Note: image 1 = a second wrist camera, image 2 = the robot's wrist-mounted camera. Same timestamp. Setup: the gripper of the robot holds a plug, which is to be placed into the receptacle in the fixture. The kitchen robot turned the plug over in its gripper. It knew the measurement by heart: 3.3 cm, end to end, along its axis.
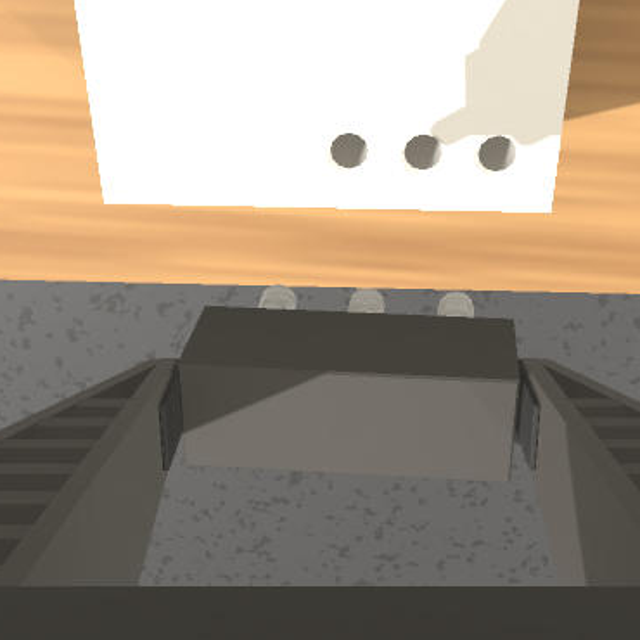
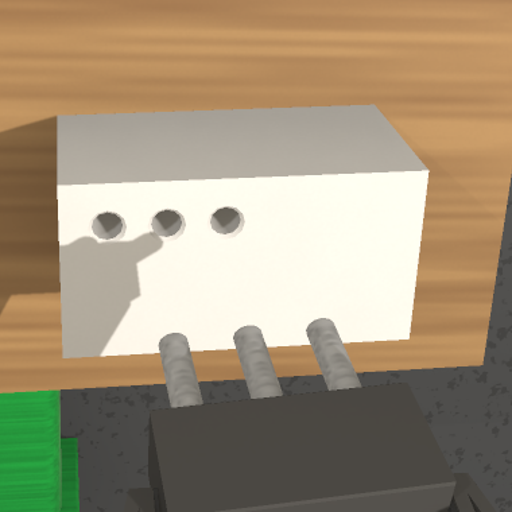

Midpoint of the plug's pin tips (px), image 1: (367,304)
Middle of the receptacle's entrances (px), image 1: (423,154)
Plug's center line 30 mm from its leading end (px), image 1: (348,412)
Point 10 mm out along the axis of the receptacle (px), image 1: (424,182)
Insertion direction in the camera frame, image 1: [0.03, -0.62, 0.78]
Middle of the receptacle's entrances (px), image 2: (166,225)
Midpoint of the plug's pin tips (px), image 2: (247,336)
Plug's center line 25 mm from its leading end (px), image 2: (293,478)
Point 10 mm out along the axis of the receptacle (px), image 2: (173,253)
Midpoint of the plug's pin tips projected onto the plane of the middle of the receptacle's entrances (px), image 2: (208,209)
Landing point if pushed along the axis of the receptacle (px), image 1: (371,172)
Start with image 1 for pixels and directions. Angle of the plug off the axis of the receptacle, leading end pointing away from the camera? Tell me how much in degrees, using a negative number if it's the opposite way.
9
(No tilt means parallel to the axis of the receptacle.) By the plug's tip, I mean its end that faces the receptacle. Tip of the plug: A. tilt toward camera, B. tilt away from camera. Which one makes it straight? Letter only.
A
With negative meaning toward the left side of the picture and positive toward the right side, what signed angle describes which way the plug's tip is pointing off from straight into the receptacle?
+3°
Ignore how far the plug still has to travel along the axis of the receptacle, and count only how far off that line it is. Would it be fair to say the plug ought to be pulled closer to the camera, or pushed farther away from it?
pulled
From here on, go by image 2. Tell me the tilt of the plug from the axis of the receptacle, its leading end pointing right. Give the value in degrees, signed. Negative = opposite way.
-1
